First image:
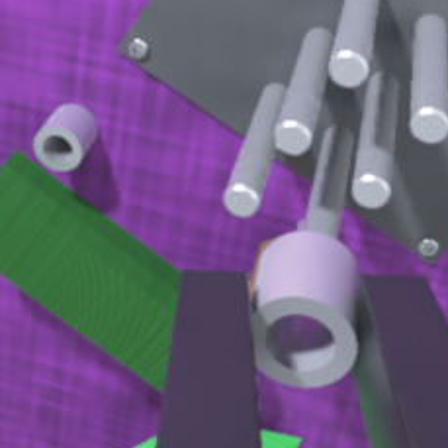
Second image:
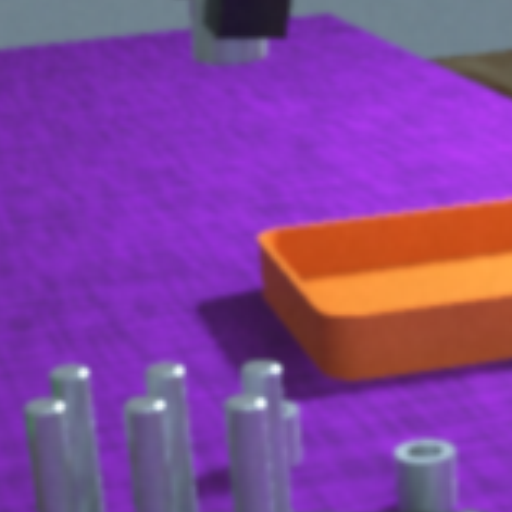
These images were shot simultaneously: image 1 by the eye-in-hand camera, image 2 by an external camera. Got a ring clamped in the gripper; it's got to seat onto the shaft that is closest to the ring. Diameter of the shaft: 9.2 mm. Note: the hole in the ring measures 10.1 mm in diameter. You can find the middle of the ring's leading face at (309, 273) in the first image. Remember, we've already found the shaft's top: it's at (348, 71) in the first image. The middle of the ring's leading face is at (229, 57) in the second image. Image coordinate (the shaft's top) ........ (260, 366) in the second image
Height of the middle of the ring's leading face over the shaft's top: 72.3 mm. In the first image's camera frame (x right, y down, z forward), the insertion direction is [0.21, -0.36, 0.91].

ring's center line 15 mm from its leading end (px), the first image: (300, 339)
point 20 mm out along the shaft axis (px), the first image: (340, 112)
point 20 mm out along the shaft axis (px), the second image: (253, 284)
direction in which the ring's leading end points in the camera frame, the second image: [0.03, 0.91, 0.41]
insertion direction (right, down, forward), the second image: [0.05, 0.92, 0.38]
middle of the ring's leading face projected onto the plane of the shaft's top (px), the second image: (256, 367)
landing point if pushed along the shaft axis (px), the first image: (347, 75)
